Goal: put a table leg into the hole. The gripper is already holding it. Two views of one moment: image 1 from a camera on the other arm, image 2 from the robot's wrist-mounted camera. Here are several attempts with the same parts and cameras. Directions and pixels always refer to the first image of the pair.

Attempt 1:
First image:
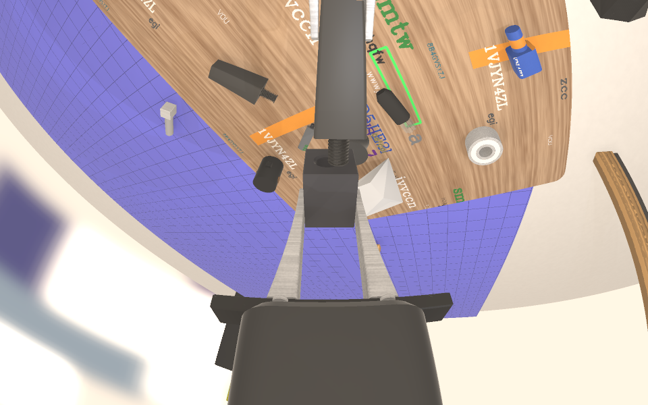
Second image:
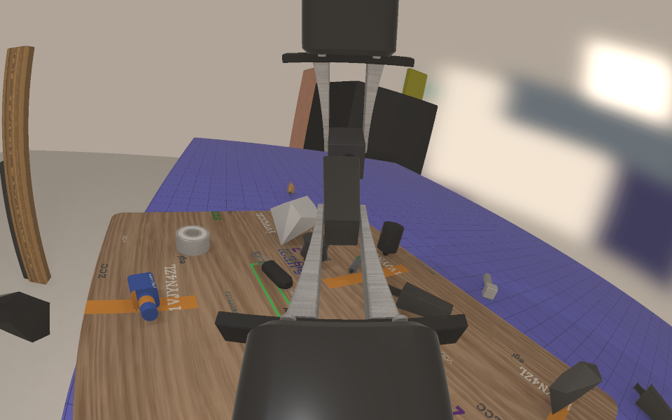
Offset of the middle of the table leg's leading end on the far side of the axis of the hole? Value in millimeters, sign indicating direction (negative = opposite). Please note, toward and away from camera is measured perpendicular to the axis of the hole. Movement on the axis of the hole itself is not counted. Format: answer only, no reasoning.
-1.7

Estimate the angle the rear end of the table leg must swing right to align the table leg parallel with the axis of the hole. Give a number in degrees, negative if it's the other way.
0

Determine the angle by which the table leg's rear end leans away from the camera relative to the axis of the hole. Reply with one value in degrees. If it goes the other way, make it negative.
0
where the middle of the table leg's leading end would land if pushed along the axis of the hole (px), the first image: [338, 162]
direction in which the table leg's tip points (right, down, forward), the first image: [0.00, 0.82, 0.57]

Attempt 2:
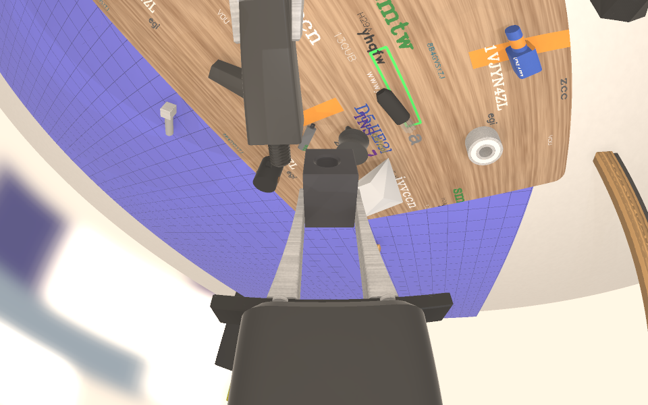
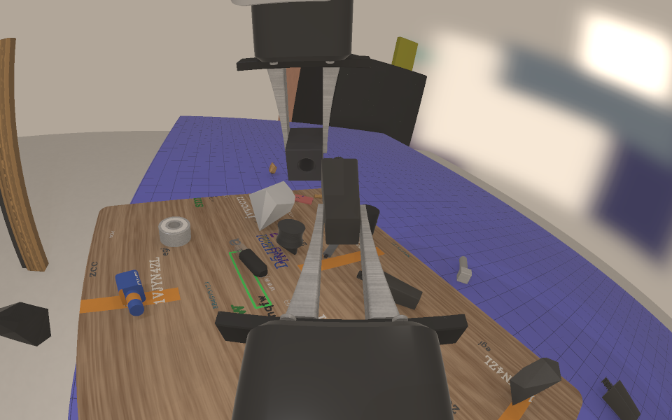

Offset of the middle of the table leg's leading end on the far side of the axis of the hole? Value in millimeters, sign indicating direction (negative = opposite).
-2.3

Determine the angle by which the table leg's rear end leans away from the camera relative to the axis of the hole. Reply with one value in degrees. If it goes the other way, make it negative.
-9
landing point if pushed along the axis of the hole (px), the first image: [281, 164]
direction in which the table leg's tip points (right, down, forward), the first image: [0.00, 0.72, 0.70]

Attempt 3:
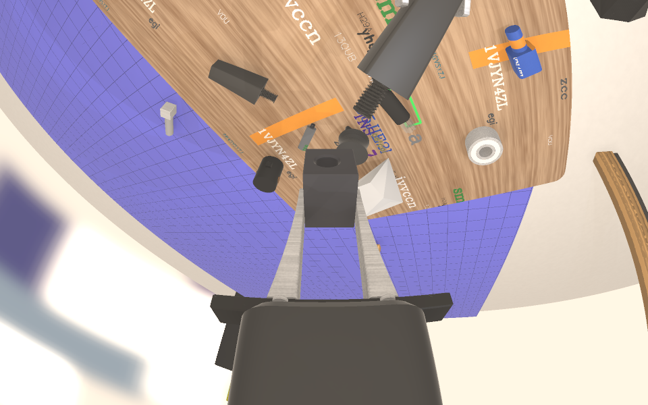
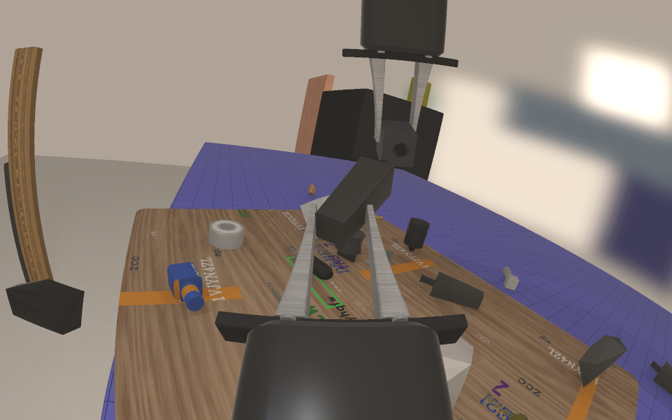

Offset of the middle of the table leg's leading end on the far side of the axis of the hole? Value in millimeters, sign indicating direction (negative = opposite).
+2.1

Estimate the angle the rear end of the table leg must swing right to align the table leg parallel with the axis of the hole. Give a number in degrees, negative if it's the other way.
-28

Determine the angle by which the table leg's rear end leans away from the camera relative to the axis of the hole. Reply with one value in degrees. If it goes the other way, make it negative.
+6
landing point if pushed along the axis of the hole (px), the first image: [358, 159]
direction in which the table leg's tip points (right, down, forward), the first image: [-0.48, 0.74, 0.47]

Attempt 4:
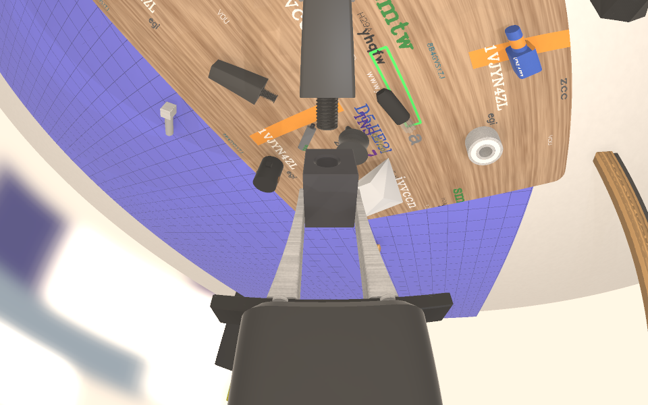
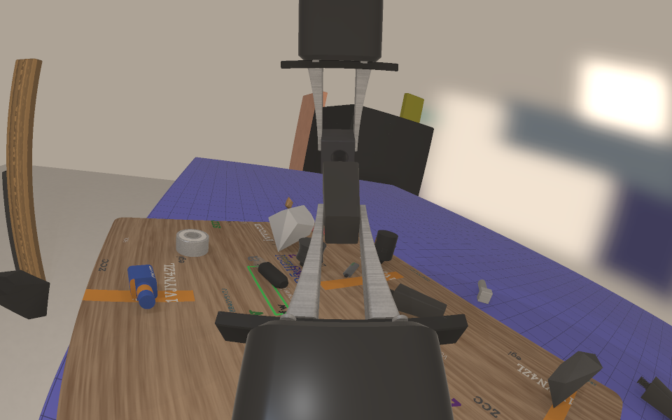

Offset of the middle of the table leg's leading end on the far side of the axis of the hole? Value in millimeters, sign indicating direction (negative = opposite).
+0.1

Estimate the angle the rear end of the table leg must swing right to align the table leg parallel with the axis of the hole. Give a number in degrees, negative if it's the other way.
0

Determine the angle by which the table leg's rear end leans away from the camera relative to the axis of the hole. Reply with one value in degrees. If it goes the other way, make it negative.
0
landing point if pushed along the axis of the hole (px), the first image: [326, 160]
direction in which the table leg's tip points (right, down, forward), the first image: [0.01, 0.82, 0.58]

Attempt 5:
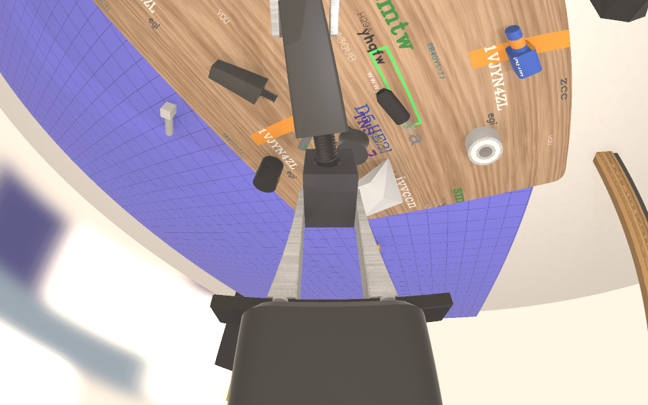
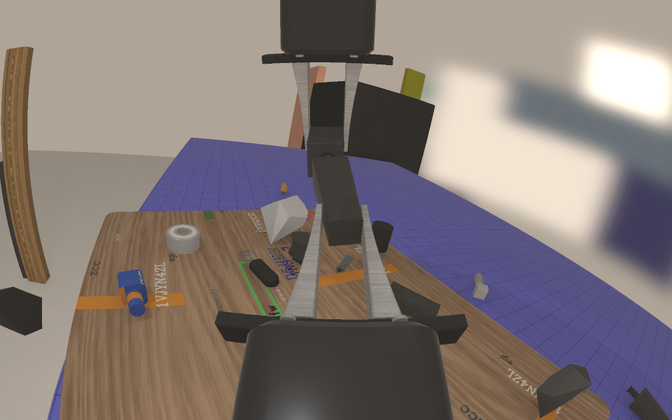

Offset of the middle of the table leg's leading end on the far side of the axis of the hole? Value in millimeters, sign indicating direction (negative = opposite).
-1.7

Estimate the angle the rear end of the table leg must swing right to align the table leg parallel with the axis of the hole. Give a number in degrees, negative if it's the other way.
+9

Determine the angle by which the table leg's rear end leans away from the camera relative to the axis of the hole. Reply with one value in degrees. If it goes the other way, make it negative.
0
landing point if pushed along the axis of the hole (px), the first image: [327, 162]
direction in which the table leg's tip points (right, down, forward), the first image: [0.15, 0.81, 0.57]

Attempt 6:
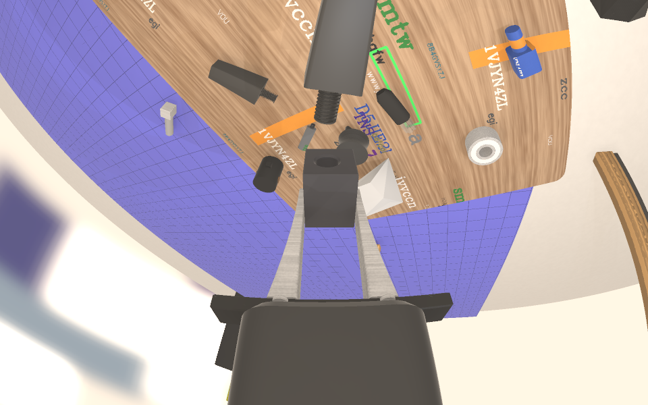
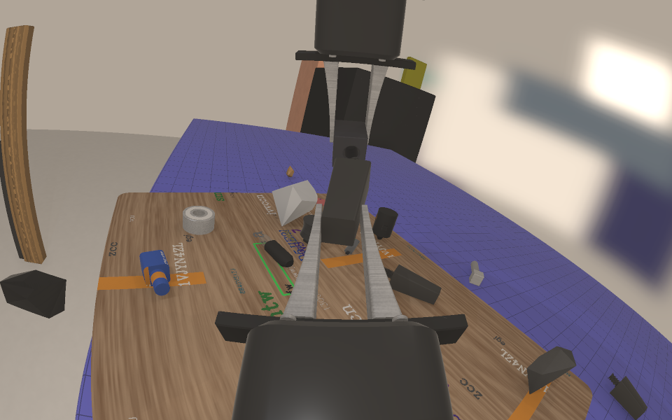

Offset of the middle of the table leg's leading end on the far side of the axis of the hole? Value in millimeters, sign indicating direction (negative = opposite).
-4.6

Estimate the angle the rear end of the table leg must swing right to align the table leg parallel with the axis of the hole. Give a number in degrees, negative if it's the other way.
-9

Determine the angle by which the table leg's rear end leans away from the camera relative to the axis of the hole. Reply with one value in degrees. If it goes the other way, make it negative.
-5
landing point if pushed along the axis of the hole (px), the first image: [324, 165]
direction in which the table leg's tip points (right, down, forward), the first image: [-0.16, 0.75, 0.64]
